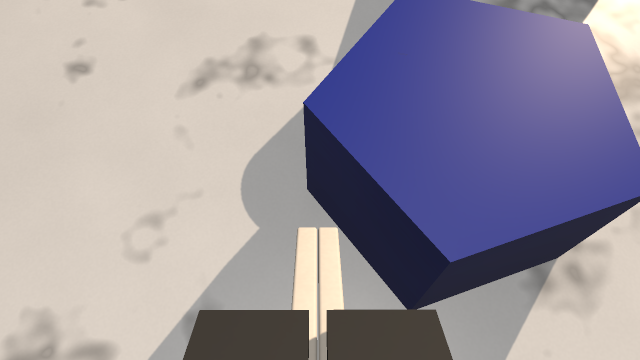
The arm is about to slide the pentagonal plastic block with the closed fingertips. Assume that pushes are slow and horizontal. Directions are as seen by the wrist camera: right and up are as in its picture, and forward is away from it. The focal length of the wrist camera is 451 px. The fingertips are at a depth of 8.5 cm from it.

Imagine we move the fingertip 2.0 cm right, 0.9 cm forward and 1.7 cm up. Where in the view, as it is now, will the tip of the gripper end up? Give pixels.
(415, 170)

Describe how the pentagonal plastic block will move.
It slides along with almost no turn.

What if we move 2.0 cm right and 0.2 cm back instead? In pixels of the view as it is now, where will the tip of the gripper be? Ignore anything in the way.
(426, 259)

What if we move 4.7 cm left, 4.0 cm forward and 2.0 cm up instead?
(149, 160)

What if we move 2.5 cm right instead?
(451, 257)

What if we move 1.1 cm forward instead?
(317, 248)

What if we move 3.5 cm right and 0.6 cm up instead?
(503, 223)
